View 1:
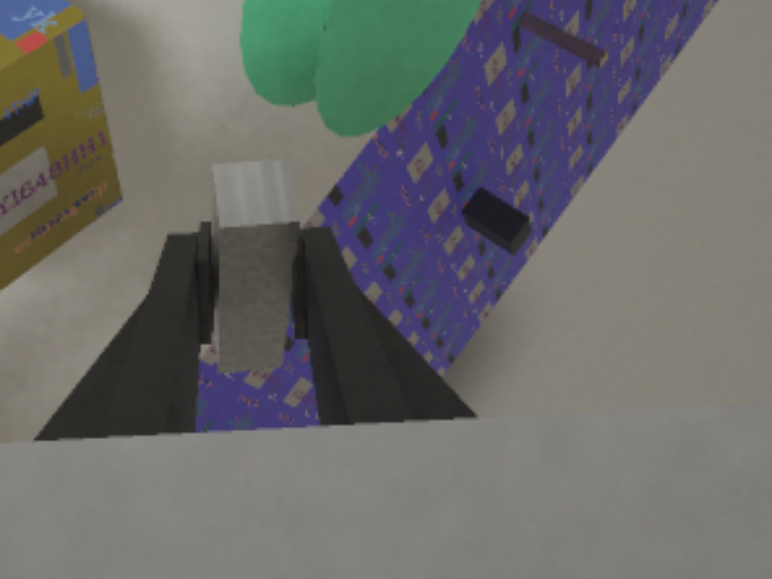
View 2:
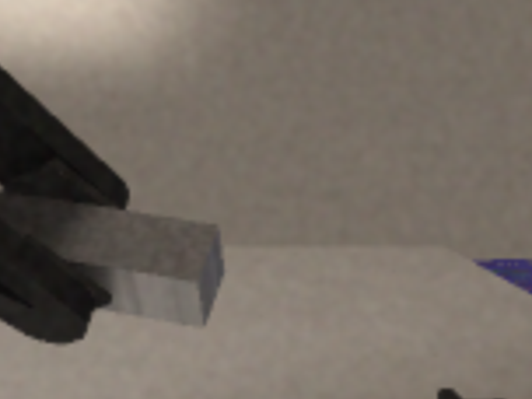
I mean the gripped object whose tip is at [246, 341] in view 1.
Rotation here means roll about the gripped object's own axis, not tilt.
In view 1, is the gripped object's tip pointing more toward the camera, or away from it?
away

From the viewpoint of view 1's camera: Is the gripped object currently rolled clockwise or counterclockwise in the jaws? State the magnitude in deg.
5 deg counterclockwise

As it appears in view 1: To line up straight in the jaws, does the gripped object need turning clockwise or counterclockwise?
clockwise
